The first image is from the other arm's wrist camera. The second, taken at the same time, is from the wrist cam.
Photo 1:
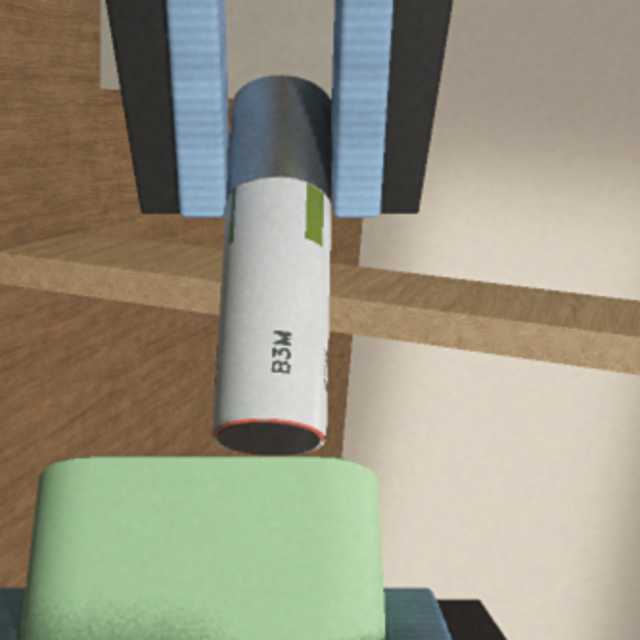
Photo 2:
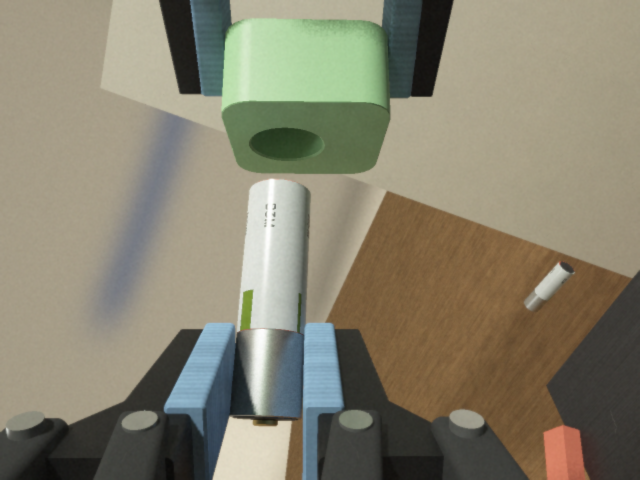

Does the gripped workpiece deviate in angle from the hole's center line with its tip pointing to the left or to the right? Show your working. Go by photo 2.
Tip at [280, 192]
50 mm back along its center line: [265, 419]
If it were straight, that would be at [276, 418]
The difference has a component of 10.1 px to the left
At about 4.96 px/mm, that's 10.1 / 4.96 = 2.0 mm
Its rear end leans asin(2.0 / 50) = 2° that way, so its tip points to the right
=> right
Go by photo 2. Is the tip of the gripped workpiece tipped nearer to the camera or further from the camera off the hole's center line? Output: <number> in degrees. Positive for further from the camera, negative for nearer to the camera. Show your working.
If it were straight, the gripped workpiece would be seen about 70° from end-on
It's seen about 63° from end-on
Its rear end leans 70 - 63 = 7° nearer to the camera, so its tip points further from the camera
=> +7
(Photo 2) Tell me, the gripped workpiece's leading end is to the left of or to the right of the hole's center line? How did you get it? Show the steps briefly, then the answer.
Tip at [280, 192], hole at [287, 145]
Gap along the axis ≈ 11.4 mm
Pushed straight in, it lands at [281, 147]
Its miss has a component of 5.6 px to the left
Scale that way ≈ 4.21 px/mm
Offset = 5.6 / 4.21 = 1.3 mm
=> left
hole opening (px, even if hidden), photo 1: [255, 523]
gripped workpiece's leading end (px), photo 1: [268, 440]
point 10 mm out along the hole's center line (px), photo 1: [256, 447]
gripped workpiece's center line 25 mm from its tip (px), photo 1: [276, 262]
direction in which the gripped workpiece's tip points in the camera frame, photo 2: [0.03, -0.93, 0.37]
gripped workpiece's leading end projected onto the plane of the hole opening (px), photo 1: [267, 526]
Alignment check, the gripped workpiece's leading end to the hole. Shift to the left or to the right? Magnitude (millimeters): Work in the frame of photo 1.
left, 1.4 mm
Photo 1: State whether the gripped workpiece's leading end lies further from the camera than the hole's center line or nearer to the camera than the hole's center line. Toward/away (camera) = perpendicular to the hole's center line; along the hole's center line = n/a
further
